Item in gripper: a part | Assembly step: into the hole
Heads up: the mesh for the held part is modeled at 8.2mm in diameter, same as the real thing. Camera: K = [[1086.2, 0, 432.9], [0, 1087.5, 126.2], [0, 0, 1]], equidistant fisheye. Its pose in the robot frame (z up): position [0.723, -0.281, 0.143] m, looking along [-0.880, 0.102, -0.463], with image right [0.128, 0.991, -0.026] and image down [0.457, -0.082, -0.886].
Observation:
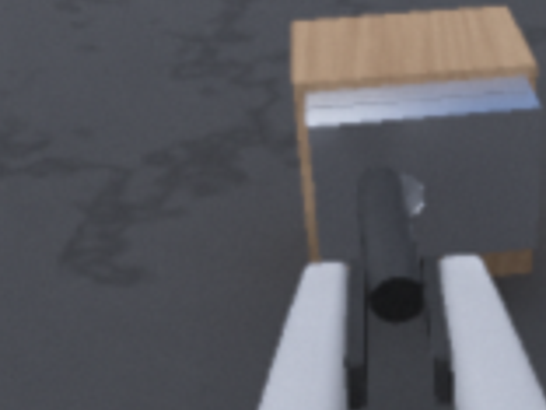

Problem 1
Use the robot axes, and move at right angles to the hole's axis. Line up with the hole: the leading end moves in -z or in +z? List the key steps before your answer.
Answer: Move right ≈ 3.0 mm, along [0.00, 0.99, 0.11]
Move away from the camera ≈ 6.3 mm, along [0.00, 0.11, -0.99]
z: 3.0 × 0.11 + 6.3 × -0.99 = -5.9 mm
So: -z
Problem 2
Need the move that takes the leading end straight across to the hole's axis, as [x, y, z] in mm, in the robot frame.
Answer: [0.0, 3.7, -5.9]
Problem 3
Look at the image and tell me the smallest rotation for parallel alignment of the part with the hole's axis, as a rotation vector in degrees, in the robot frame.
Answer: [0, 0, 0]
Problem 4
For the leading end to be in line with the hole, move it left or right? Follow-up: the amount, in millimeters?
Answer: Right, 3.0 mm
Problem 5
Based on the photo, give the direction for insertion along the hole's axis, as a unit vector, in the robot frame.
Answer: [-1.00, 0.00, 0.00]
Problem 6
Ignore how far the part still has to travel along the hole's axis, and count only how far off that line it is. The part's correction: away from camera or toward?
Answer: Away from the camera.
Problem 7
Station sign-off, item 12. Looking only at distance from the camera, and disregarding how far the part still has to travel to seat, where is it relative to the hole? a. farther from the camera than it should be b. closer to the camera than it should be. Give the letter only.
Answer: b
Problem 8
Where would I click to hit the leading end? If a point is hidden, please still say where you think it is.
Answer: (378, 187)
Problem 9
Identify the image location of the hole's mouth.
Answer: (398, 196)
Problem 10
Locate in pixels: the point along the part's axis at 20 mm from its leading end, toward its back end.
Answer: (390, 256)
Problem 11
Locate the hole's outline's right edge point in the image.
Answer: (423, 191)
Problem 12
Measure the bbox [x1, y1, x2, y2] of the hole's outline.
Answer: [373, 174, 423, 217]
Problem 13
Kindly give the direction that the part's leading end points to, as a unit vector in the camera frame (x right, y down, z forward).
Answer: [-0.13, -0.46, 0.88]
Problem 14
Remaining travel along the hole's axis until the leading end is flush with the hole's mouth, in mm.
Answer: 6.7 mm
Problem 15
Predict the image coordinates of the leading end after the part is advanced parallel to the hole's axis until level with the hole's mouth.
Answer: (375, 168)
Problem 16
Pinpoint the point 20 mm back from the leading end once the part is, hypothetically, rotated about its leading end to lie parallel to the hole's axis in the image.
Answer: (390, 256)
